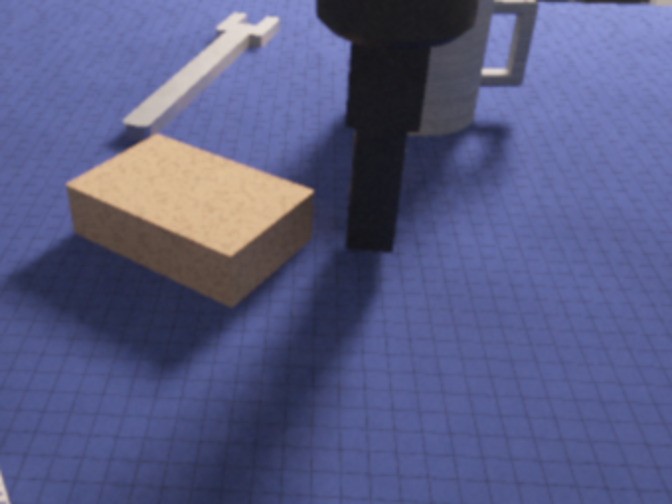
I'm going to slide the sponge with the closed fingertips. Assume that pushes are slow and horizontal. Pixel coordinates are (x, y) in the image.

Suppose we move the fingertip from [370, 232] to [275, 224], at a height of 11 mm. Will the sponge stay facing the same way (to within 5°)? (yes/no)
yes
